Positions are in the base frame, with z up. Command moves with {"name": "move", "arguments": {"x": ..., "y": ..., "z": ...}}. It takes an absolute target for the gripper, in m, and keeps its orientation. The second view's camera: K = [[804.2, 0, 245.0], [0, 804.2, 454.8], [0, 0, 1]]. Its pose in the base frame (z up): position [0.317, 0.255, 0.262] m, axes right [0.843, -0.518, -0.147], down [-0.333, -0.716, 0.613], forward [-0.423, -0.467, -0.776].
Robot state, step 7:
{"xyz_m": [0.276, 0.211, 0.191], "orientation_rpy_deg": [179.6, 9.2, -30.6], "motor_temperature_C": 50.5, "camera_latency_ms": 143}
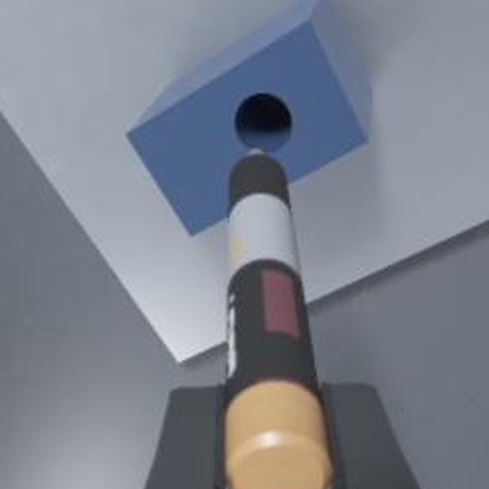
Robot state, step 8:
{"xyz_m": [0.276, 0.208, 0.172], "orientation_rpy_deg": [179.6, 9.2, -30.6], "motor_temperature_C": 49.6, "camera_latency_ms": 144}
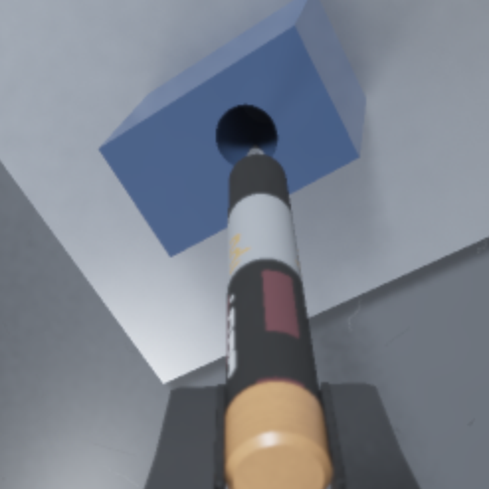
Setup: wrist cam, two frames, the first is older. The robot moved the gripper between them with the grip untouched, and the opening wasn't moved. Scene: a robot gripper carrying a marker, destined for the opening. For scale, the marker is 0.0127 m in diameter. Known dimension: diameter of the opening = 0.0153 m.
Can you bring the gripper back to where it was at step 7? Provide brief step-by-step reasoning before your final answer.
Now at [0.276, 0.208, 0.172]
Move by [0.000, 0.003, 0.019]
x: 0.276 + 0.000 = 0.276
y: 0.208 + 0.003 = 0.211
z: 0.172 + 0.019 = 0.191
So: {"name": "move", "arguments": {"x": 0.276, "y": 0.211, "z": 0.191}}
